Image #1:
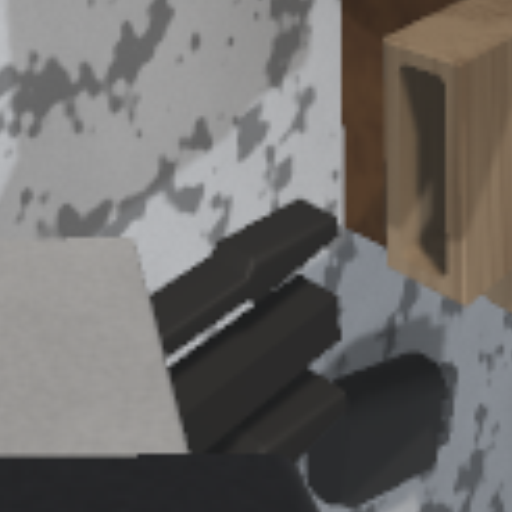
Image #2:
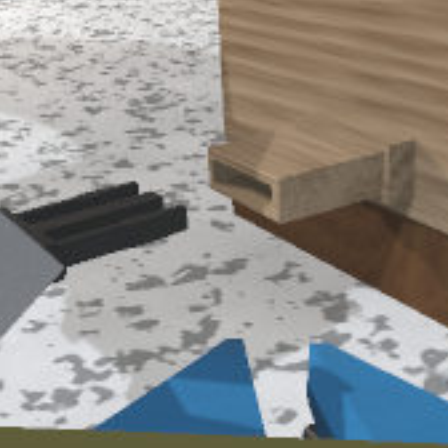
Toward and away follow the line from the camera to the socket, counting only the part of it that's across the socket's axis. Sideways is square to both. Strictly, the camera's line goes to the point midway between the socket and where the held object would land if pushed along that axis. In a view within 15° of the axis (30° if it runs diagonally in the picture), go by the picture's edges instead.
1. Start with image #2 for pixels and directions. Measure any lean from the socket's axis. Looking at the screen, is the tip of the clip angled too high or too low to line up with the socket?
Too high

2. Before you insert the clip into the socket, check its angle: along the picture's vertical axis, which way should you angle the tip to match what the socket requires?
Down

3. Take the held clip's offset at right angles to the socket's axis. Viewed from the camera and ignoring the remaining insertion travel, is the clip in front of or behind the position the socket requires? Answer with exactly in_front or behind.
in_front

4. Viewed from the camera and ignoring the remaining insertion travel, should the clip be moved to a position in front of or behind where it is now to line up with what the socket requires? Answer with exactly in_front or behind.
behind

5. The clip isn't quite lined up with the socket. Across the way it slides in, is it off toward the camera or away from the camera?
toward

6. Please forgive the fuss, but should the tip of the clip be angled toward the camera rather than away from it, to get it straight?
Yes

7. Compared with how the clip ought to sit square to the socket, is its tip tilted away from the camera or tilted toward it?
Away from the camera
